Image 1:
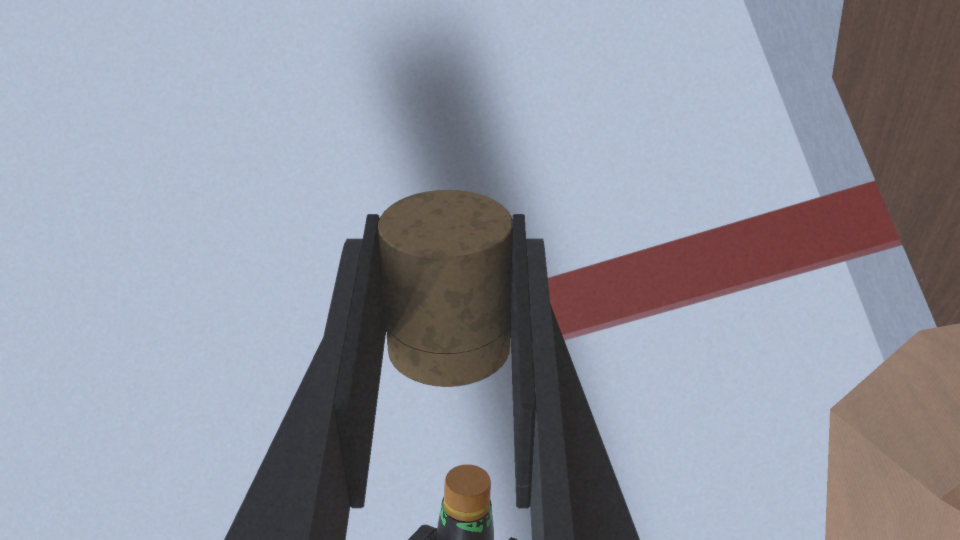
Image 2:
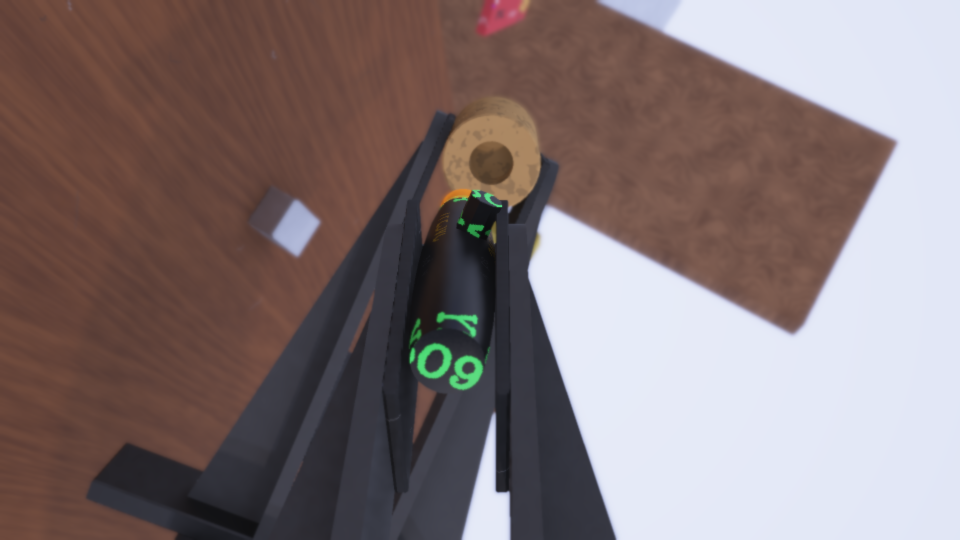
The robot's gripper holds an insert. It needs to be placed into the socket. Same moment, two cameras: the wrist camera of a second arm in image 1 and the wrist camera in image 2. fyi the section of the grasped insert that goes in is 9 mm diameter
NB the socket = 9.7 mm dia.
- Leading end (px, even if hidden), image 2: x=463, y=210
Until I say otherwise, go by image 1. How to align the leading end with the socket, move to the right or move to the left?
Left
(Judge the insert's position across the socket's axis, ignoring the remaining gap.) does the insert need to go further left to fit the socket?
yes
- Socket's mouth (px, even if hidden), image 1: x=449, y=348
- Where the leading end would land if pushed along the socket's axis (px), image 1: x=466, y=363
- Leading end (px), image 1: x=467, y=479
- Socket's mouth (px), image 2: x=491, y=163
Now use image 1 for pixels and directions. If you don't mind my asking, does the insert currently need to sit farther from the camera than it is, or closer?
farther
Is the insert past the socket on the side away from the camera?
No
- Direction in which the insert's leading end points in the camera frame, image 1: [0.05, -0.86, -0.50]
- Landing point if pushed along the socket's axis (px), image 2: x=470, y=175
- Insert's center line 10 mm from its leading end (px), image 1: x=466, y=517
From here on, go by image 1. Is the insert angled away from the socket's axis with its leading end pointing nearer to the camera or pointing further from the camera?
Further
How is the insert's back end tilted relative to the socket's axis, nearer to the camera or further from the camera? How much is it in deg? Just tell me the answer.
Nearer, 3.5 deg
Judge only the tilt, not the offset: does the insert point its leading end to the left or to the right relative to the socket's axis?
Right
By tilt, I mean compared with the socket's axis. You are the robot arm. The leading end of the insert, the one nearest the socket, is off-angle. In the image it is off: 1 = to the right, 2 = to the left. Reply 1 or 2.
1
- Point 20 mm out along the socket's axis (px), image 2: x=488, y=185
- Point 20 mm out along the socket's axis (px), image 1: x=451, y=430
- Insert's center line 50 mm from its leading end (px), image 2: x=450, y=335
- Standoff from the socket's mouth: 29 mm
